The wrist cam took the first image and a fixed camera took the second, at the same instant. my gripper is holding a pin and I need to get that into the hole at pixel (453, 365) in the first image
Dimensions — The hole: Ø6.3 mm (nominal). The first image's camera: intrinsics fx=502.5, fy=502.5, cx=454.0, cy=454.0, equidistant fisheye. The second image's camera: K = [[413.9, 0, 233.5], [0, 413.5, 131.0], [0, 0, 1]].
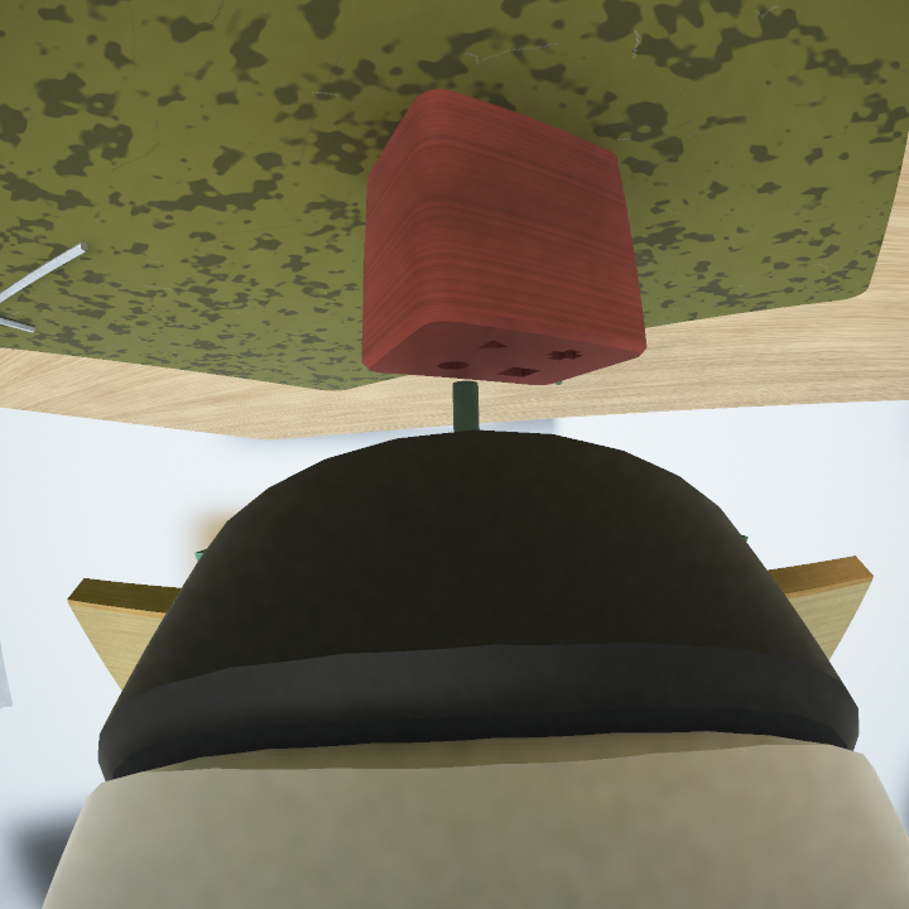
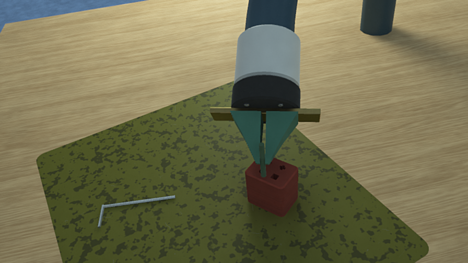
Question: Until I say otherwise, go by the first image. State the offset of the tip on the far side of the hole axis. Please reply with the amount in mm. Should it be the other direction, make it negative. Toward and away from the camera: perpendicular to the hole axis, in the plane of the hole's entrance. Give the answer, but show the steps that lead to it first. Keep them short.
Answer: The first image: tip at (465, 383), hole at (453, 365)
The second image: tip at (263, 175), hole at (262, 171)
Let g be the gap along the axis, d the offset away from the first image's camera, and s the offset to the right in the first image
s ≈ 2.4 mm
In the first image it looks 3.9 mm out along the axis: 0.97 g + 0.24 d = 3.9
In the second image it looks -4.4 mm out along the axis: 0.7 g - 0.7 d - 0.09 s = -4.4
Solving: g = 2.0 mm, d = 8.0 mm
Final answer: 8.0
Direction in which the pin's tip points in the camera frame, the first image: [-0.02, -1.00, 0.07]
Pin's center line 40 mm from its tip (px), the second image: (261, 146)
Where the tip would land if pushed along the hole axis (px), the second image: (263, 176)
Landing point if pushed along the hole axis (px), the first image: (464, 374)
